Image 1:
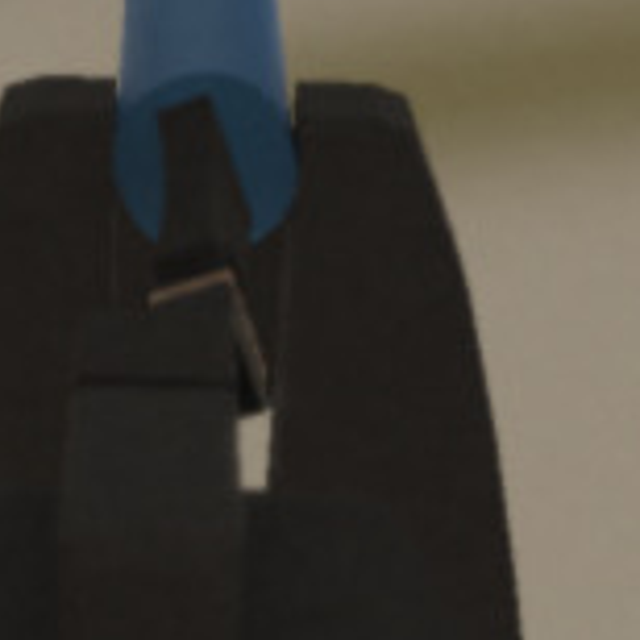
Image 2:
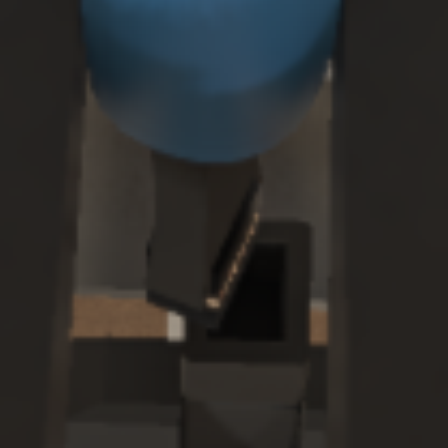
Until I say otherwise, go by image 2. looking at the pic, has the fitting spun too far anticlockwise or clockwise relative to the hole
clockwise
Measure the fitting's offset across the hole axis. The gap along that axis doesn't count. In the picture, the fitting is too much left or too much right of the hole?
Too much left
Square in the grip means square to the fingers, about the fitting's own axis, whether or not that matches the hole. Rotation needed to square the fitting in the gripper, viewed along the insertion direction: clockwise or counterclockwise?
Counterclockwise
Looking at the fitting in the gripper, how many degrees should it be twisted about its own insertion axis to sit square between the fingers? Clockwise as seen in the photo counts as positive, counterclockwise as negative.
-21°
